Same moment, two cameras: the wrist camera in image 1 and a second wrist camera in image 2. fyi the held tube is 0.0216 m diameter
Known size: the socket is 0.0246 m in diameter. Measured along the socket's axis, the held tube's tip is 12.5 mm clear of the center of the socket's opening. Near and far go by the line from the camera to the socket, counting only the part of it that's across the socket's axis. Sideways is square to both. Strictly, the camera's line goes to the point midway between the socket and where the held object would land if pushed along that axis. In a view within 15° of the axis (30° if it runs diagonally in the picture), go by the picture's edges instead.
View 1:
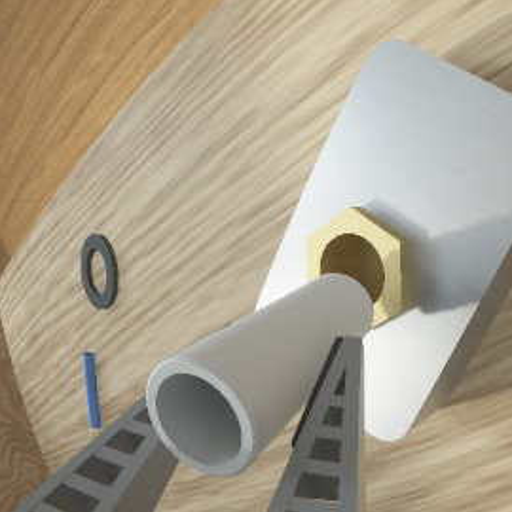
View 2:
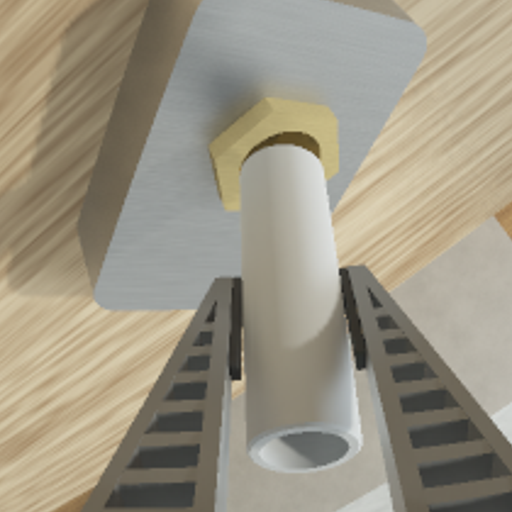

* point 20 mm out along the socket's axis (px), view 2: [308, 216]
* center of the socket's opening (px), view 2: [280, 166]
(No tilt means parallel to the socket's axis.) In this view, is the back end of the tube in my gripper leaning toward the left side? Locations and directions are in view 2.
Yes
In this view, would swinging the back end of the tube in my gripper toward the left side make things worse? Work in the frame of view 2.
Yes
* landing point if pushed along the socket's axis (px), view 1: [361, 303]
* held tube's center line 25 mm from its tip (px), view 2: [288, 250]
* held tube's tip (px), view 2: [281, 177]
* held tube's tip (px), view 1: [337, 310]
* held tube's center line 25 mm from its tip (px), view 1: [305, 335]
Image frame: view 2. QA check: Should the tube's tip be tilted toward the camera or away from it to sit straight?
The tip should be tilted 9° toward the camera.
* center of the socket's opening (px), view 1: [350, 273]
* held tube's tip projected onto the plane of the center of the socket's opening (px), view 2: [264, 146]
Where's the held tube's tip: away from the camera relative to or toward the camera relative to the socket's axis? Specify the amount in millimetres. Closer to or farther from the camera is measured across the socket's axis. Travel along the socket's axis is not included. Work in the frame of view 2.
10 mm toward
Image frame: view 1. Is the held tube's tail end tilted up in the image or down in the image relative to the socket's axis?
down
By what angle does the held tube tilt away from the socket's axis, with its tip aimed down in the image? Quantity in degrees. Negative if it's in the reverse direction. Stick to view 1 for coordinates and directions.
-9
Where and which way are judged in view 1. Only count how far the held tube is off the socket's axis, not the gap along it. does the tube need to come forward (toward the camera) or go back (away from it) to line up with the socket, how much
back, 1 mm
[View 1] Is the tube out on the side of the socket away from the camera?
No
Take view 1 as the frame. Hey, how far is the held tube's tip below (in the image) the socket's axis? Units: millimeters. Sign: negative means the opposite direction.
10
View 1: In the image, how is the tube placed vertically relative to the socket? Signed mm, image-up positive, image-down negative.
-10 mm
